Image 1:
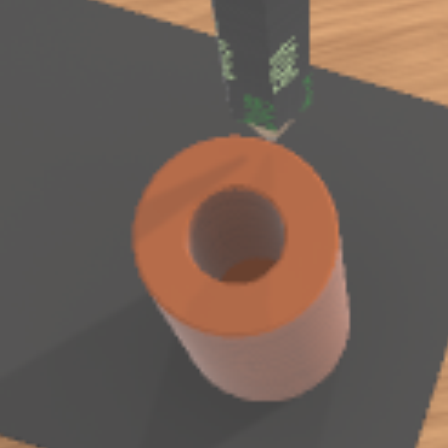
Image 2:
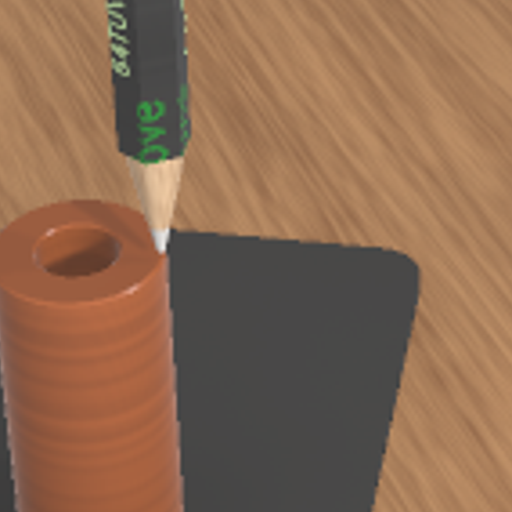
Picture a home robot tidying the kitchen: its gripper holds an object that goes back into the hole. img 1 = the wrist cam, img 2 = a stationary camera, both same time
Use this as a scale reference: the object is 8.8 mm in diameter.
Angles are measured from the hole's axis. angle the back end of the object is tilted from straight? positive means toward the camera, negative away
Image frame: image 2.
+2°
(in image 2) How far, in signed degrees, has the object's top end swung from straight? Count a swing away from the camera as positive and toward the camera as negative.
-2°
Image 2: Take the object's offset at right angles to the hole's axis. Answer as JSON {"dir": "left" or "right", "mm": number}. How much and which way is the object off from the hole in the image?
{"dir": "right", "mm": 10.0}
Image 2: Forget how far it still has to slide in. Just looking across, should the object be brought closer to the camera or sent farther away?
farther away
